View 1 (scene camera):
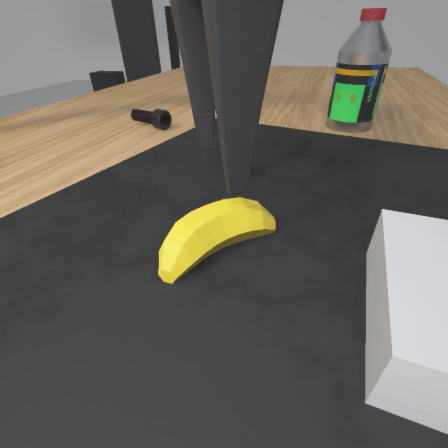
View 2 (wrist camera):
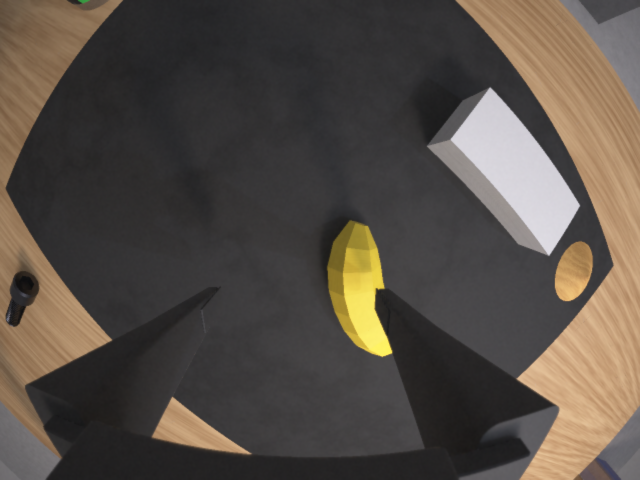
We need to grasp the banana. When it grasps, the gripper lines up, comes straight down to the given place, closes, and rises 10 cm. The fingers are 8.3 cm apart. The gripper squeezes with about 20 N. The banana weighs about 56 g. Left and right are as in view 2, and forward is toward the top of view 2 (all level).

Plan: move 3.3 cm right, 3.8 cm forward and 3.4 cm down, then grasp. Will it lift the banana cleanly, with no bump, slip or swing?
No.

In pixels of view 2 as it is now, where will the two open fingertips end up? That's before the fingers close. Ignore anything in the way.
(286, 219) and (417, 220)
